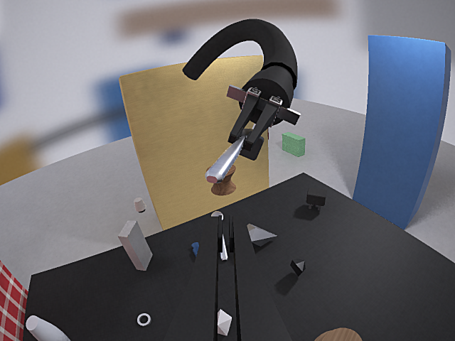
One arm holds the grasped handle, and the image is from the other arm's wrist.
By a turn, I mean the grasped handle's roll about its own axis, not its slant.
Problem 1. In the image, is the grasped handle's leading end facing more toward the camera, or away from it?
Toward

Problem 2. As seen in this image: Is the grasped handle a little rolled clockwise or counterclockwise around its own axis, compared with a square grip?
Counterclockwise

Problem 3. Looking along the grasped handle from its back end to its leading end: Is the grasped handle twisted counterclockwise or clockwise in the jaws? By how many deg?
Clockwise, 18 degrees

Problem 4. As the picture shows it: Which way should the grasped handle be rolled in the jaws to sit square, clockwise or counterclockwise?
Clockwise
